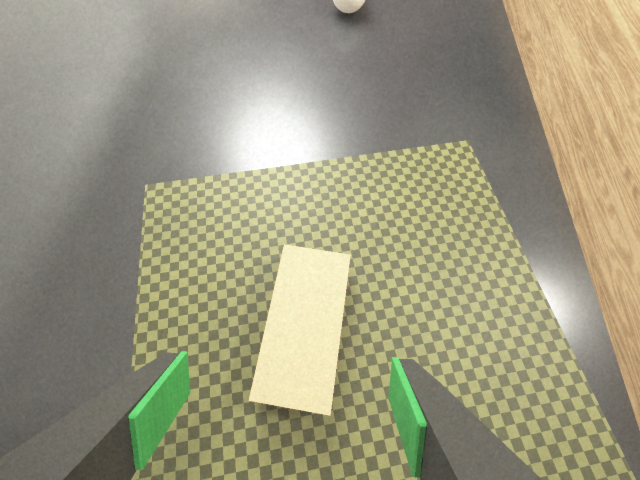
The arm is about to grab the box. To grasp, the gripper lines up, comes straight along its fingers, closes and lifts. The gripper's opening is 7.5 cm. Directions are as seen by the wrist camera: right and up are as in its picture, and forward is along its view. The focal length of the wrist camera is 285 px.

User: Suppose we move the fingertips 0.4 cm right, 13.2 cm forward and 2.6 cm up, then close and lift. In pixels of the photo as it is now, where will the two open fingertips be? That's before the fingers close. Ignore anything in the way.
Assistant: [265, 268] and [355, 270]

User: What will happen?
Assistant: It's held firmly, and lifts cleanly.

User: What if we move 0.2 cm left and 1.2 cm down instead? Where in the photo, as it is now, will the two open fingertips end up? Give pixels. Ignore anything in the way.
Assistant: [184, 404] and [384, 409]

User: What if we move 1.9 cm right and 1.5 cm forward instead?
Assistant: [250, 356] and [425, 360]
